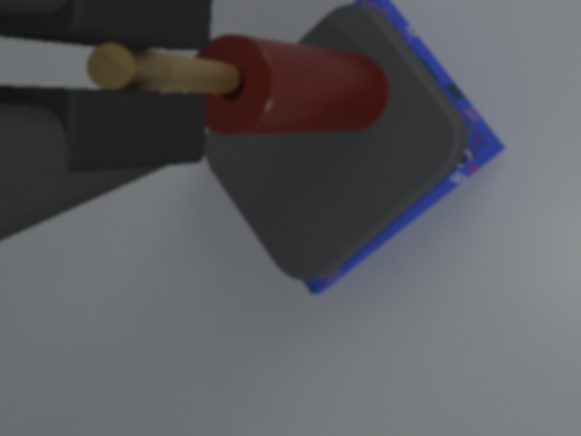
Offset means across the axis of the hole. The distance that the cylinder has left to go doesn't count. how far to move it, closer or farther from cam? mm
farther, 0.7 mm

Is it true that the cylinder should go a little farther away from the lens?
Yes

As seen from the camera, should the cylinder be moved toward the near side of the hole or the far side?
far

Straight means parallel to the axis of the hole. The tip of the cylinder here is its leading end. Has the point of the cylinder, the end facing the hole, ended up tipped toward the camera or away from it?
Away from it

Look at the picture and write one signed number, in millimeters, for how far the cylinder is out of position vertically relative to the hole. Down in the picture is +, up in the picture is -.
-1.1 mm
